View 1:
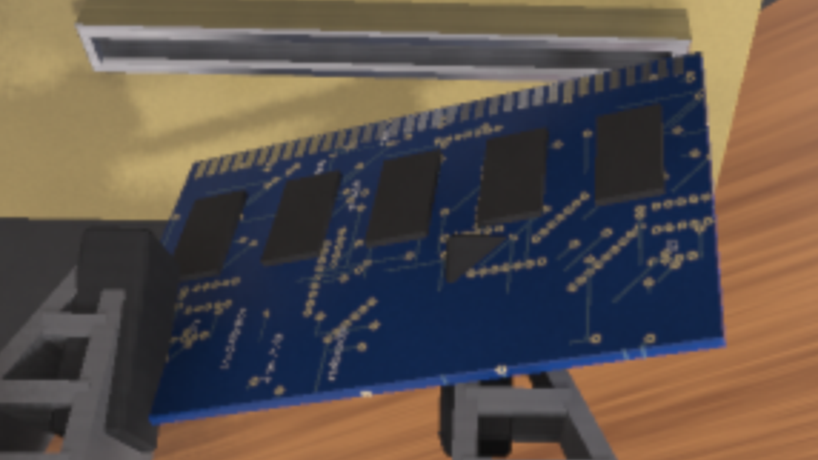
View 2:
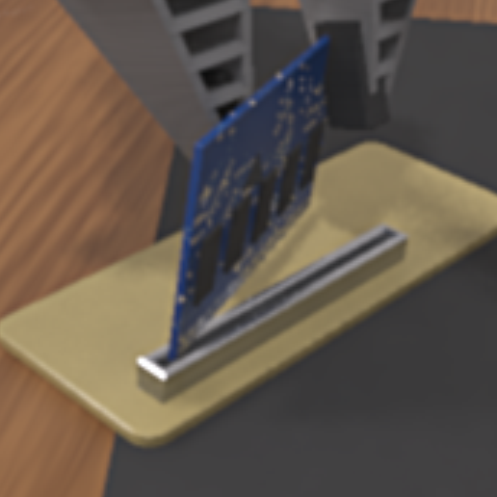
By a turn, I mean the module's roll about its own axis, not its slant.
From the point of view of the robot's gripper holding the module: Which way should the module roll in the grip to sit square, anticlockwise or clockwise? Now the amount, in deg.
clockwise, 19.3 deg
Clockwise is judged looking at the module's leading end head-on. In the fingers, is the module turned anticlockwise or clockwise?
clockwise
